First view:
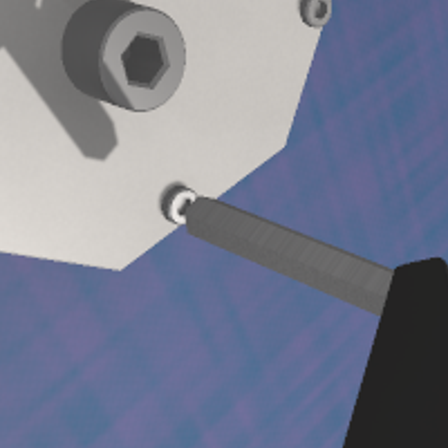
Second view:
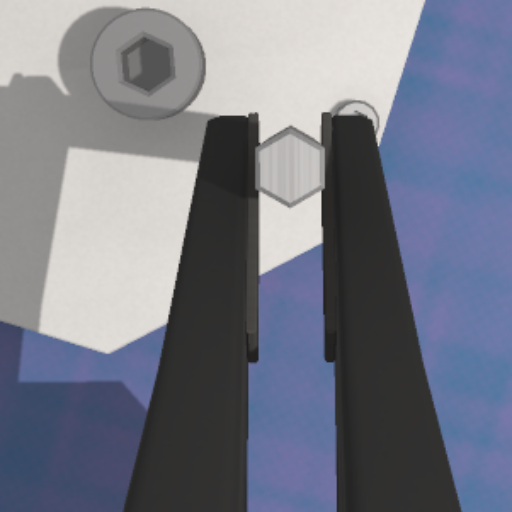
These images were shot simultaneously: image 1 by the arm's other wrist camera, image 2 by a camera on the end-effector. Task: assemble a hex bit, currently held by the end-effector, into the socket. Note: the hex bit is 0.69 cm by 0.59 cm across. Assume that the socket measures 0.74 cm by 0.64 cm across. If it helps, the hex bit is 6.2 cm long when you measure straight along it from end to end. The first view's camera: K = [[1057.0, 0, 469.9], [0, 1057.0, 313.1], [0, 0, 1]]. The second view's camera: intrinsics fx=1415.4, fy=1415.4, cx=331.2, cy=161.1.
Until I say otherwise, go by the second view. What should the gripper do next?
Turn the hex bit 5 degrees counterclockwise, as seen from its rear end. Move the hex bit 19.3 mm left and 11.5 mm toward the top of the picture. Then slide it straight in.
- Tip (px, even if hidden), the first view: (199, 215)
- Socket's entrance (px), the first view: (145, 61)
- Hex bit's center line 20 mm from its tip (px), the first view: (292, 253)
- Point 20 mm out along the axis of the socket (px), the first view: (240, 90)
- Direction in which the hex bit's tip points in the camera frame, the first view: [-0.79, -0.32, 0.52]
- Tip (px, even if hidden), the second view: (290, 151)
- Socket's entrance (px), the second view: (145, 64)
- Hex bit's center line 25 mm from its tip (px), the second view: (290, 156)
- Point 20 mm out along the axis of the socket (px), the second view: (128, 57)
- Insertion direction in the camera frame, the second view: [-0.03, -0.03, 1.00]
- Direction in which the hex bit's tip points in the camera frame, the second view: [-0.03, -0.03, 1.00]
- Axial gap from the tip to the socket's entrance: 7.0 mm
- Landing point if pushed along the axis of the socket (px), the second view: (291, 150)
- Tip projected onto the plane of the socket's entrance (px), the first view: (169, 202)
